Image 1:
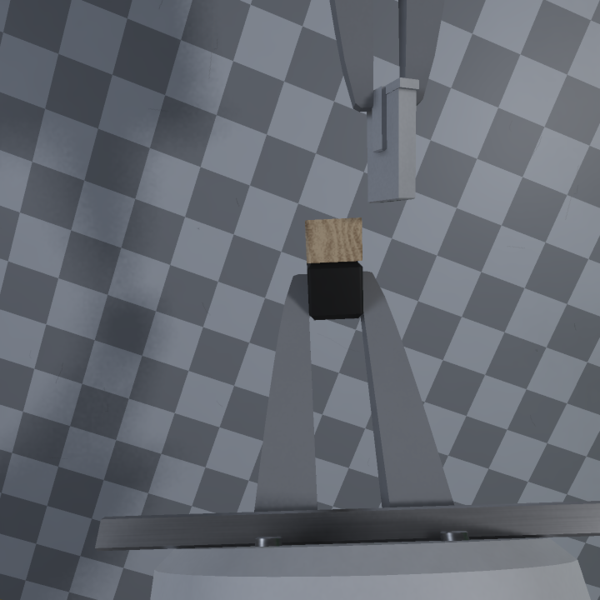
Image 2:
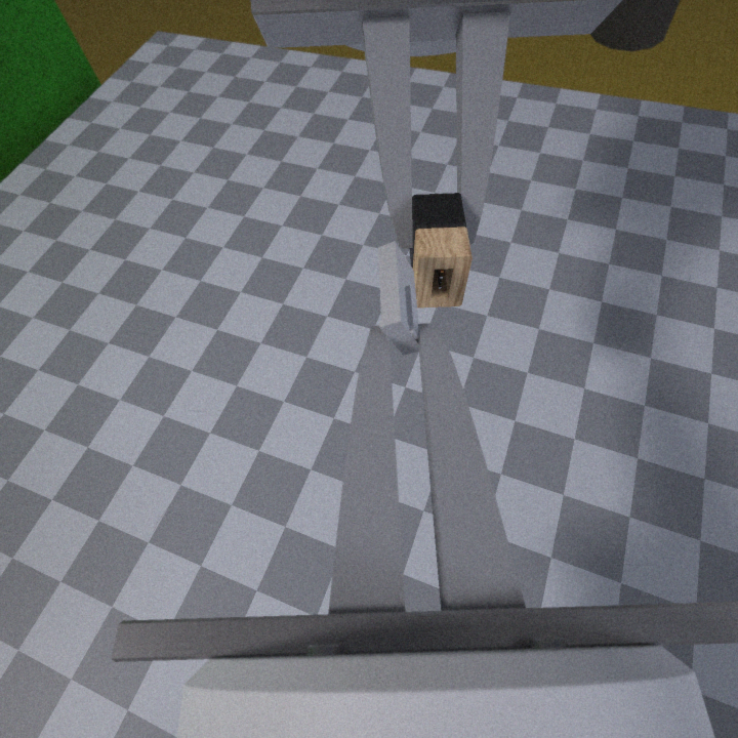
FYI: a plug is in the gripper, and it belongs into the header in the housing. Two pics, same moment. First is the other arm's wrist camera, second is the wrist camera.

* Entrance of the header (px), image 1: [330, 219]
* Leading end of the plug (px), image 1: [390, 201]
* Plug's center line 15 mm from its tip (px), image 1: [390, 139]
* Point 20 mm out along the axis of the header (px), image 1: [328, 149]
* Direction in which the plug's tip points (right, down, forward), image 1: [0.05, 0.98, 0.18]
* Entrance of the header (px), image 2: [441, 283]
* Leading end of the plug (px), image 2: [396, 258]
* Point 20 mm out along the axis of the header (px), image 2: [448, 338]
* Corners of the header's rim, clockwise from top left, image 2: [434, 269], [453, 268], [448, 297], [430, 298]
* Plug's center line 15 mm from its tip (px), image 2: [399, 302]
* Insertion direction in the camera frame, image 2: [-0.03, -0.87, 0.50]
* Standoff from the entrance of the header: 3.7 mm
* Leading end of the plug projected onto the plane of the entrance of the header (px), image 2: [395, 248]
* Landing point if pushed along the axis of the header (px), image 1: [390, 215]
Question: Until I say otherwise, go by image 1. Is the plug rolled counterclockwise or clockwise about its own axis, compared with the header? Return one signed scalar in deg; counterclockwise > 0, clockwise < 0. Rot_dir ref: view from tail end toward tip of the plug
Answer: +25.0
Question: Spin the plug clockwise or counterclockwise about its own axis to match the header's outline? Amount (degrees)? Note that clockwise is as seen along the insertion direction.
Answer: 25.0° clockwise
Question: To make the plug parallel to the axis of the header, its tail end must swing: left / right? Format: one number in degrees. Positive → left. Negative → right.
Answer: 0.0
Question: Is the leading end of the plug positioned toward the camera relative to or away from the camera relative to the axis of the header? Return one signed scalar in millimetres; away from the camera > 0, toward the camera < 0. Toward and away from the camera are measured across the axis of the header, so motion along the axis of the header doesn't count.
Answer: -14.0
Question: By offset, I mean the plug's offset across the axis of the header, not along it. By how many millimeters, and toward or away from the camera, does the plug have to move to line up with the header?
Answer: 14.0 mm away from the camera.
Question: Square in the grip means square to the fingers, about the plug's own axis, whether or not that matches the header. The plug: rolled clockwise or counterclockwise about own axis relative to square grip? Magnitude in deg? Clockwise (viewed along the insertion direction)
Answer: 25.0° counterclockwise
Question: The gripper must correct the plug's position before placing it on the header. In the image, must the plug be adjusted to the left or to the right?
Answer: To the left
